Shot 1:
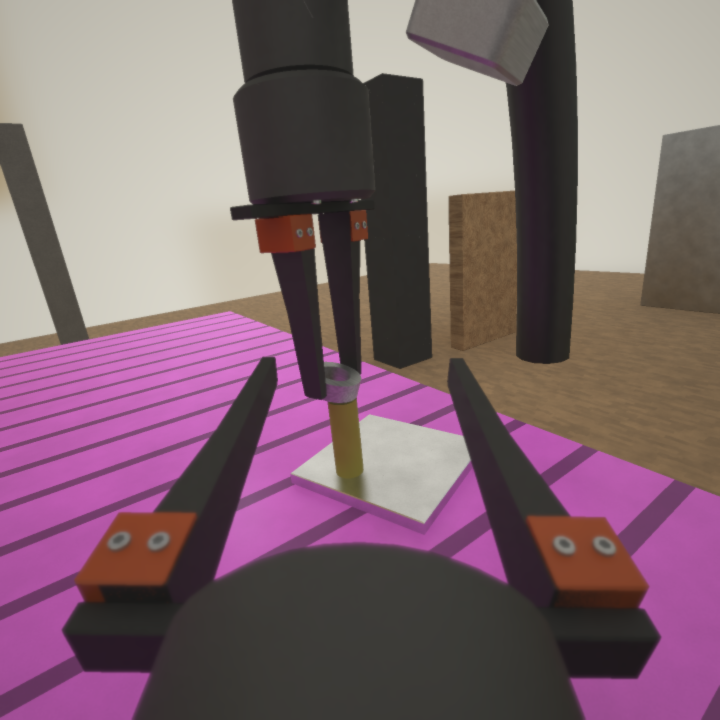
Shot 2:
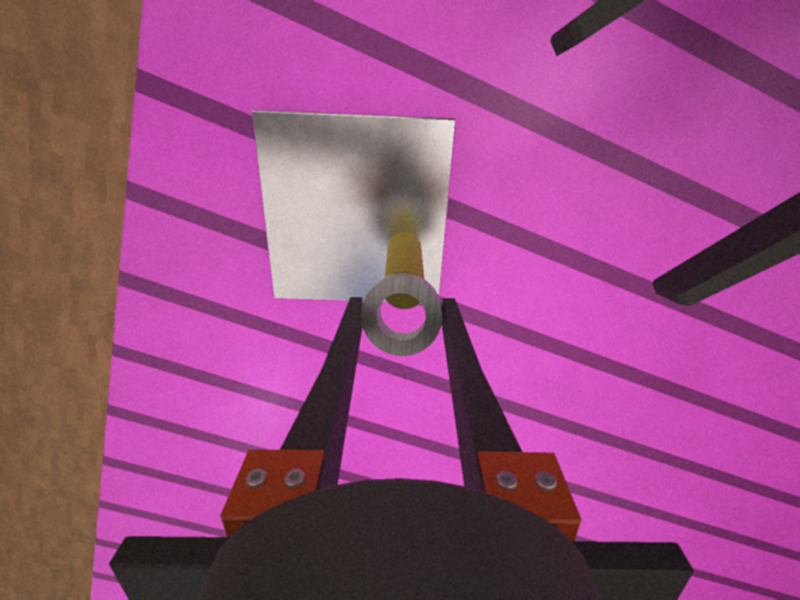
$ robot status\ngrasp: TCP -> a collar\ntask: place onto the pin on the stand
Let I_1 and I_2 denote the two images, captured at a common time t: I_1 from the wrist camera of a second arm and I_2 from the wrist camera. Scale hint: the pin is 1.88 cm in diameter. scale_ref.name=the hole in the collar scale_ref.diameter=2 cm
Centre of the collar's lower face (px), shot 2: (403, 311)
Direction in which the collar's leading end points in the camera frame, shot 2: [0.10, -0.19, 0.98]
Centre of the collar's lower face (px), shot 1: (332, 389)
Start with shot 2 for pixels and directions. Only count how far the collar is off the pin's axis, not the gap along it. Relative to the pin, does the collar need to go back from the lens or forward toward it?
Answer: Forward toward the lens, 7 mm.
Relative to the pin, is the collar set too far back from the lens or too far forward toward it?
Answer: Too far back from the lens, 7 mm.
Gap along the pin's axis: 5 mm
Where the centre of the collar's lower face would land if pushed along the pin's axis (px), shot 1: (332, 396)
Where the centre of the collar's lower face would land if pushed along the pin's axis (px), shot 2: (403, 305)
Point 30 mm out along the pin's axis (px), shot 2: (404, 326)
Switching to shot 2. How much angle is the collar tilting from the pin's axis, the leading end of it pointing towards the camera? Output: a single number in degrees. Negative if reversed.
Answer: -17
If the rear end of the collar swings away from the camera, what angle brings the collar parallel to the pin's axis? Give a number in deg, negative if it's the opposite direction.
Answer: 17
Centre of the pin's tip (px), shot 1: (341, 398)
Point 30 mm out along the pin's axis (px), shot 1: (337, 354)
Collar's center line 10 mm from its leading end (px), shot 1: (334, 375)
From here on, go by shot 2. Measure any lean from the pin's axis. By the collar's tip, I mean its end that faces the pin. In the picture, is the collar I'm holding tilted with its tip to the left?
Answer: No
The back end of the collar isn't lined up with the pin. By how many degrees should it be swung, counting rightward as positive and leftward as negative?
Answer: +5°
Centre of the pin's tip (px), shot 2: (404, 290)
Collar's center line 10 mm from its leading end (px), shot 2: (401, 316)
